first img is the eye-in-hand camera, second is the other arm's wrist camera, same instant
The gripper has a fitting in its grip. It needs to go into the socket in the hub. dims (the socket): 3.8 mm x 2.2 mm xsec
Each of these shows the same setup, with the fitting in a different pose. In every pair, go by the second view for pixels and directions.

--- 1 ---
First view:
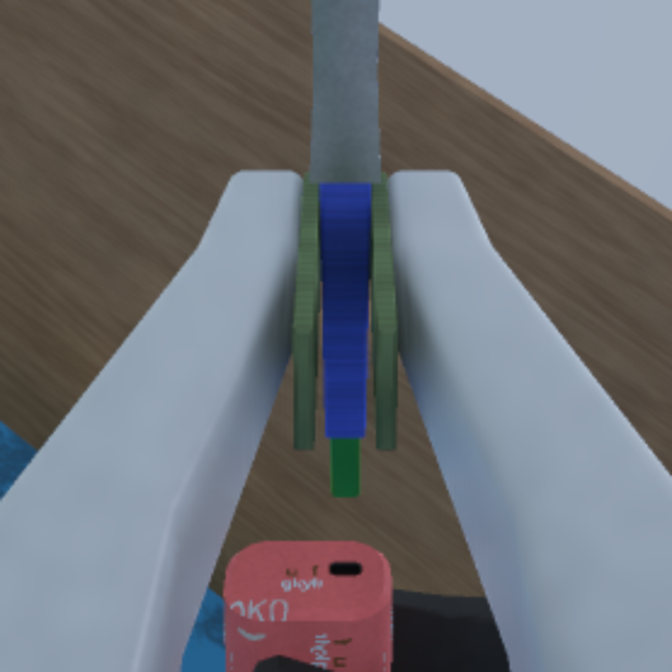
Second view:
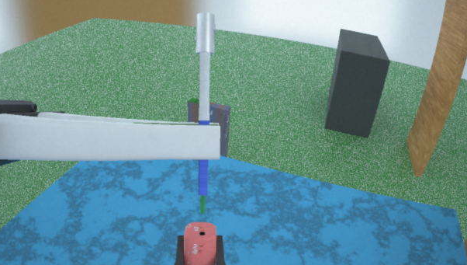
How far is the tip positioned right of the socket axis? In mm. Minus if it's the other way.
0.0
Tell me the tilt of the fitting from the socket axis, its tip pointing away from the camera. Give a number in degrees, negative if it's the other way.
0
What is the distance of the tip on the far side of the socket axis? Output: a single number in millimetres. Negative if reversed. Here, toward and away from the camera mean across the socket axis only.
0.0
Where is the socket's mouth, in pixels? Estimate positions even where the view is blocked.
(202, 233)

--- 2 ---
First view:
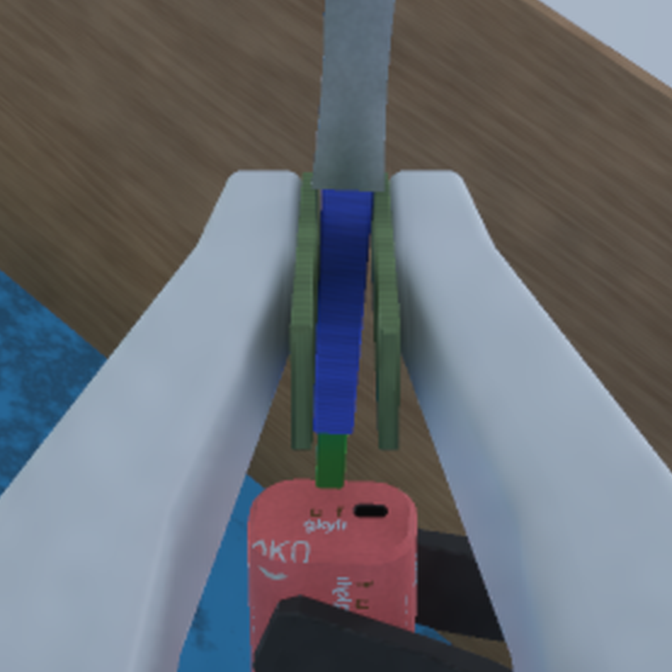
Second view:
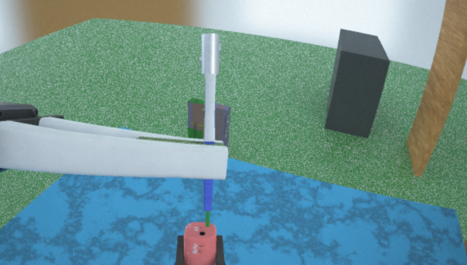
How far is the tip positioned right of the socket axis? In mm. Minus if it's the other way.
+2.3
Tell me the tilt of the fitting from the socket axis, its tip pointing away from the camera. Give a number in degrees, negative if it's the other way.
+3
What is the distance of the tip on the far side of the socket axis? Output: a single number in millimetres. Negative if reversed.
+5.1
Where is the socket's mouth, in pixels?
(202, 233)
